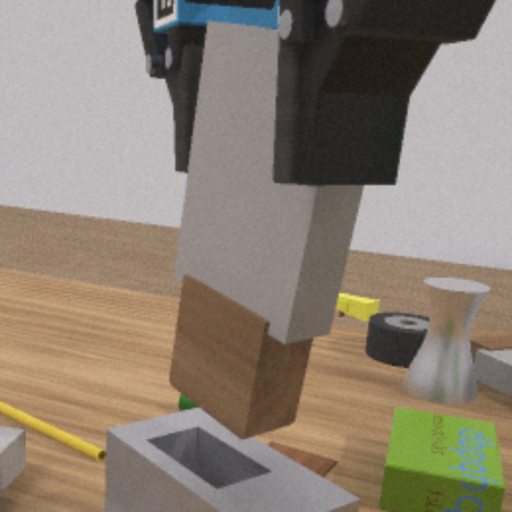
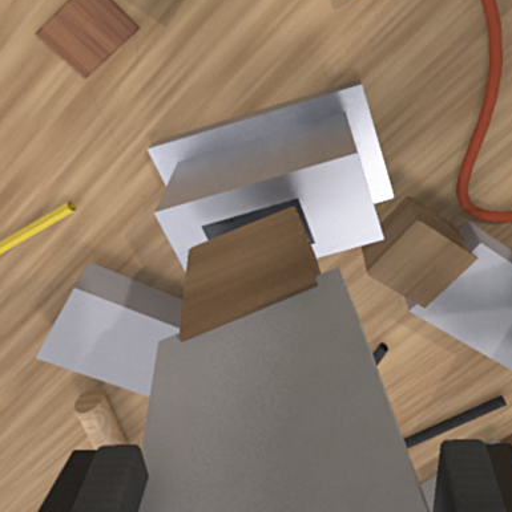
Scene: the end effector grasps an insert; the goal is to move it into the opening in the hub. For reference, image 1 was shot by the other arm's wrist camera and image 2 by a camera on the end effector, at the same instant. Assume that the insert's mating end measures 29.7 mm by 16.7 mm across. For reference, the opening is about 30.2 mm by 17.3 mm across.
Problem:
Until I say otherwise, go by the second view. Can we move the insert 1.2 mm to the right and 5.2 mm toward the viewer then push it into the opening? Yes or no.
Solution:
No. That move goes the wrong way. Tilt the insert's rear end 8° to the left and 3° away from the viewer, pivoting on its leading end. Shift the insert 1.2 mm to the right and 5.2 mm away from the viewer. Then slide it straight in.

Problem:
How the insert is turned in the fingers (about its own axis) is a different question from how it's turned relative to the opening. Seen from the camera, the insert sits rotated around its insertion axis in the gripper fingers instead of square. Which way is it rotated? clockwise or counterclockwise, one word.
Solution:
counterclockwise

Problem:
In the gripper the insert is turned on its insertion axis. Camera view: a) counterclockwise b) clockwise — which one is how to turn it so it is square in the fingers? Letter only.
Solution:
b

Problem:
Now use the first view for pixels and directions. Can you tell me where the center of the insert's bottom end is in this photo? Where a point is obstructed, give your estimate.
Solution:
x=229, y=404

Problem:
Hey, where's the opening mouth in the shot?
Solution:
x=206, y=455

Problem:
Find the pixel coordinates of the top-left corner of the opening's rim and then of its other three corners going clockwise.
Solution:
x=145, y=439, x=198, y=426, x=272, y=471, x=216, y=489

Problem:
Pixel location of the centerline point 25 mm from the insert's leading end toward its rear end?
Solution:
x=245, y=313

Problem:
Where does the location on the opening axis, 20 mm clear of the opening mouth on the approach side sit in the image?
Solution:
x=211, y=381

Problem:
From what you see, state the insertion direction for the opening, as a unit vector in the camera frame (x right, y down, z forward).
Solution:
[-0.05, 0.95, 0.30]

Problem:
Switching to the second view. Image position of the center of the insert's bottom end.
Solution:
x=253, y=249

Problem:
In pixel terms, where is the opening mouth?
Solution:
x=259, y=234

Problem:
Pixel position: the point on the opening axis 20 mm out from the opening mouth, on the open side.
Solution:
x=254, y=282

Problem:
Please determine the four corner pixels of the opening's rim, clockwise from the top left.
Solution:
x=200, y=226, x=298, y=197, x=315, y=243, x=222, y=269

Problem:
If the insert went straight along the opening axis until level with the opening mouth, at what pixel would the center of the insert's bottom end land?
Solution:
x=256, y=220

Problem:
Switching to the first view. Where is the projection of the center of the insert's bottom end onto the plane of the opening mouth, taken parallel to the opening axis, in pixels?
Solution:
x=225, y=452
